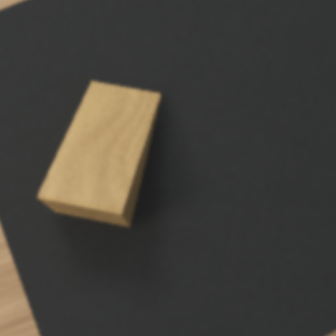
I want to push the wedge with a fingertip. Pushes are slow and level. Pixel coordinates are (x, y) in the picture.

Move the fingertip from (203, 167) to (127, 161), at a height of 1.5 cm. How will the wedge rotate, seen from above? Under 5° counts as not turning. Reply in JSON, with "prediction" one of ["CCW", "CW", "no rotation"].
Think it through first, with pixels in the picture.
In the picture, it goes mostly left.
The center of mass is at (102, 163).
The push's line passes through the center of mass.
Pushing left, through the center of mass, slides it with almost no turn.
Answer: {"prediction": "no rotation"}
